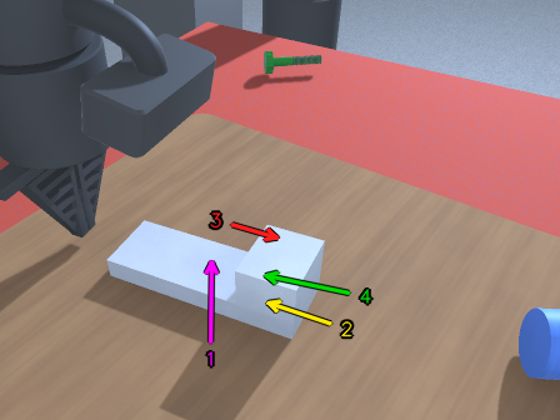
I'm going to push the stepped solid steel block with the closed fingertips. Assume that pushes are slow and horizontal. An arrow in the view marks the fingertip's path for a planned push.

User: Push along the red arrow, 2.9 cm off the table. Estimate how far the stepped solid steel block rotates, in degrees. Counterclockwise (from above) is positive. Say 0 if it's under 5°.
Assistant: -6
